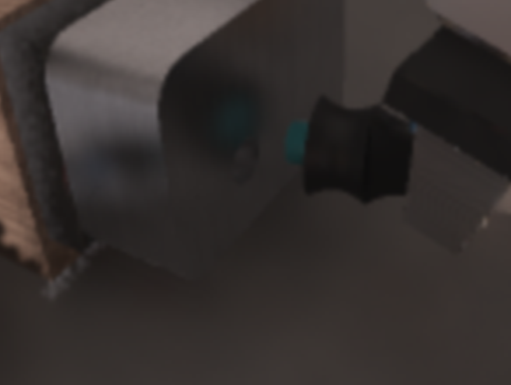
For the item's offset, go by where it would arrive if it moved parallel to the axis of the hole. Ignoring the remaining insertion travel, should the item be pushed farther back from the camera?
No.
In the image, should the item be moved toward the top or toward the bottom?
Bottom
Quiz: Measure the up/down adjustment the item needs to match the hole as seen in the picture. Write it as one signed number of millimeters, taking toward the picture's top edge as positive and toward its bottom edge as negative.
-6.6 mm
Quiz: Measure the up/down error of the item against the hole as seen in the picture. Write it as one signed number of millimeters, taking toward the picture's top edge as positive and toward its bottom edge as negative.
+6.6 mm
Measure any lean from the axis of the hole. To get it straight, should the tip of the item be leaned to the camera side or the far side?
Lean it 10° to the far side.
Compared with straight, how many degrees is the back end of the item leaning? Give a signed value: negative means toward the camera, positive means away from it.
+10°
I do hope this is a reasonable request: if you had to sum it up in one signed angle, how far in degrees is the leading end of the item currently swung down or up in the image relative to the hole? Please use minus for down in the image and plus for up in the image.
-8°
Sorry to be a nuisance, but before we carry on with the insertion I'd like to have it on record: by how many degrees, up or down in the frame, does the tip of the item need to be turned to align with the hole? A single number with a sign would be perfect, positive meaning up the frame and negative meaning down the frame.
+8°
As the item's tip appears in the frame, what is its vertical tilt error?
Tip tilted down
